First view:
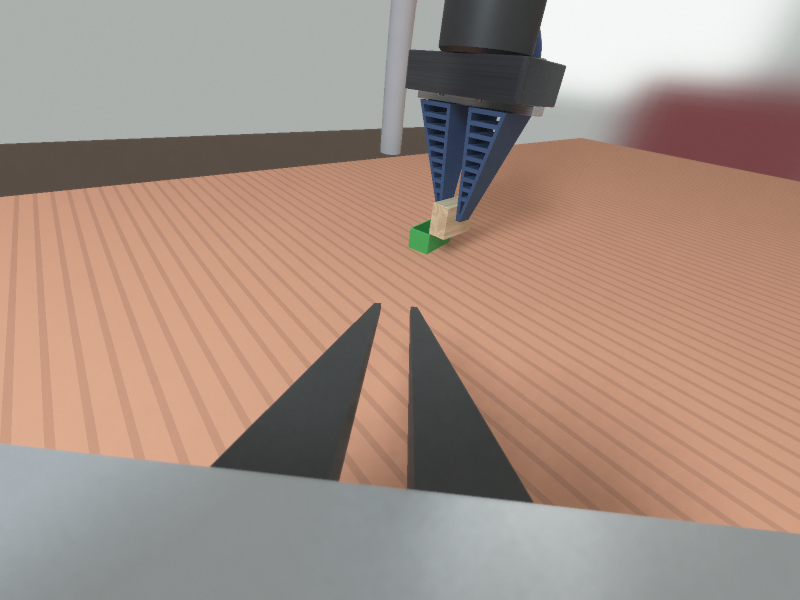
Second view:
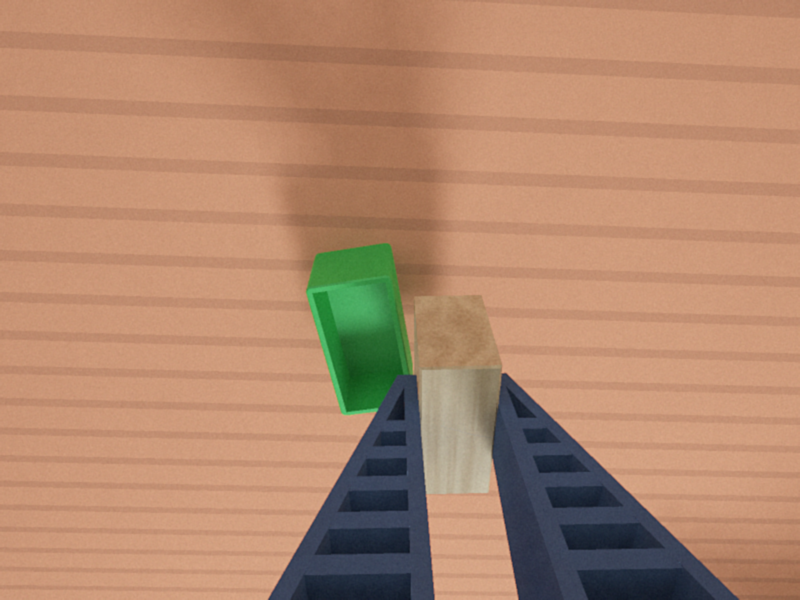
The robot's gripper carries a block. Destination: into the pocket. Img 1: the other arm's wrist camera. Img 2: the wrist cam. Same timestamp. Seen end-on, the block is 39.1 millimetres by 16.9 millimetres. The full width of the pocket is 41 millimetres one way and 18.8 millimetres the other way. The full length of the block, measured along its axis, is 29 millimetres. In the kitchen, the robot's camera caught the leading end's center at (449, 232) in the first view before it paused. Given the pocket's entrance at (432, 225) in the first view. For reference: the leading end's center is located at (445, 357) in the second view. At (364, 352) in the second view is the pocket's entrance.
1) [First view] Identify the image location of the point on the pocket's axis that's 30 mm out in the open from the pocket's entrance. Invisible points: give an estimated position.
(437, 194)
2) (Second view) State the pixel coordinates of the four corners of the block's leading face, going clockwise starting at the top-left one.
(415, 297), (479, 295), (470, 409), (415, 410)
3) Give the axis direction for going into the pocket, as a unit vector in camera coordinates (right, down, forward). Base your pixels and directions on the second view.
[-0.01, -0.53, 0.85]
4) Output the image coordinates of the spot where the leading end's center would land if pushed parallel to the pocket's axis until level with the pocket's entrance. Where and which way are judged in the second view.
(444, 354)
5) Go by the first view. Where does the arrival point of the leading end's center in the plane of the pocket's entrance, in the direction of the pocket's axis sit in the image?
(449, 233)
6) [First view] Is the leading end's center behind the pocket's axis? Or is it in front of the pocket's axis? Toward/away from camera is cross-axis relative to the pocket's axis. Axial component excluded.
in front
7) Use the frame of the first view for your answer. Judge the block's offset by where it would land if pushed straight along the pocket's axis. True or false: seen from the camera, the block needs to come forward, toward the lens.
False
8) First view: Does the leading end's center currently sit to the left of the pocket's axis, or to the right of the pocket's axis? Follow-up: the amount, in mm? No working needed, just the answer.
17.0 mm right
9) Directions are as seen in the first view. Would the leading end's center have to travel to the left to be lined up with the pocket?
yes
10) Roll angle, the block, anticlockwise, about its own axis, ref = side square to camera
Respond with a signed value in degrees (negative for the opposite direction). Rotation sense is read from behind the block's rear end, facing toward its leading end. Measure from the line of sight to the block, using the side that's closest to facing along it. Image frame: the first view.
-35
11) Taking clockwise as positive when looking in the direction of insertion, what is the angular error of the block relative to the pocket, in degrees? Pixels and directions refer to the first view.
8°
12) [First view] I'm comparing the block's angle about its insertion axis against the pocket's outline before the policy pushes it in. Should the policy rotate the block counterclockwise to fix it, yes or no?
Yes.
